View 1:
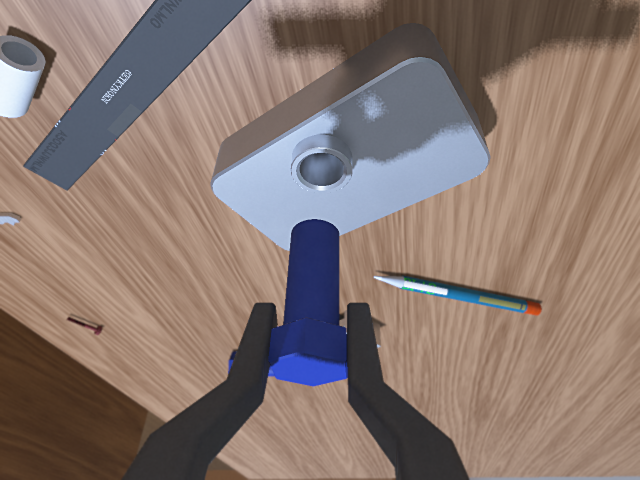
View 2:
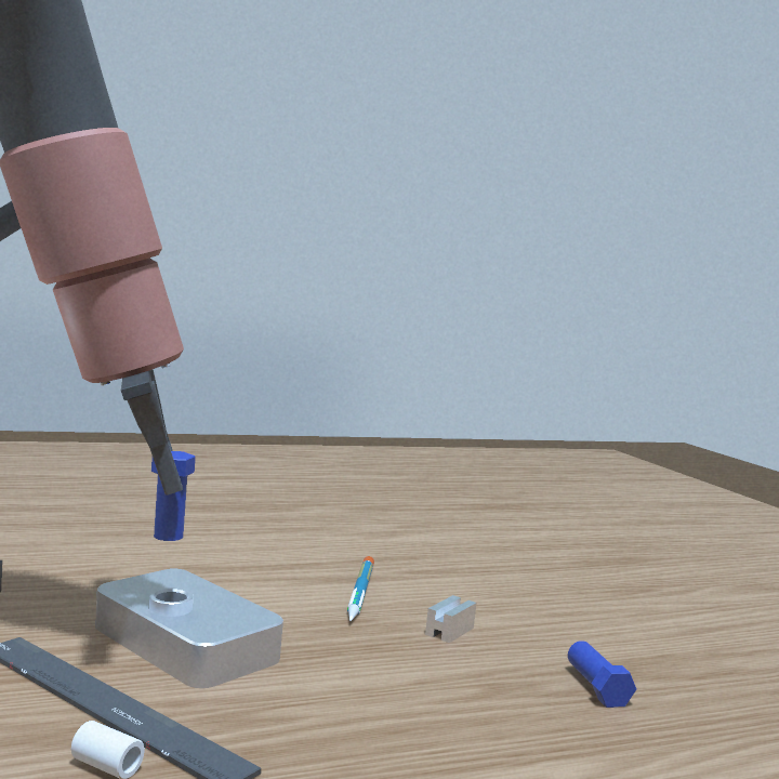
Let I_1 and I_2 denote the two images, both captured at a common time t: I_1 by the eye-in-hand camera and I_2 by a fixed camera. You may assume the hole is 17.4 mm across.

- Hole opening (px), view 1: (321, 172)
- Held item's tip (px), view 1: (315, 235)
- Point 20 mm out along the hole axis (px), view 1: (320, 210)
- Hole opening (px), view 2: (171, 595)
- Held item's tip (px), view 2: (168, 536)
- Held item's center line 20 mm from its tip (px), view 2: (170, 502)
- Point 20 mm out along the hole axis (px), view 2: (174, 561)
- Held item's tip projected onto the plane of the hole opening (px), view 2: (164, 595)
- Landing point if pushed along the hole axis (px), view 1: (318, 164)

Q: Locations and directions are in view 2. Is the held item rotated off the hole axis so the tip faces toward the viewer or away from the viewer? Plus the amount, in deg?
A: 0°

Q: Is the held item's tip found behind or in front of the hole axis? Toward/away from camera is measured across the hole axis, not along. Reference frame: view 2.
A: In front
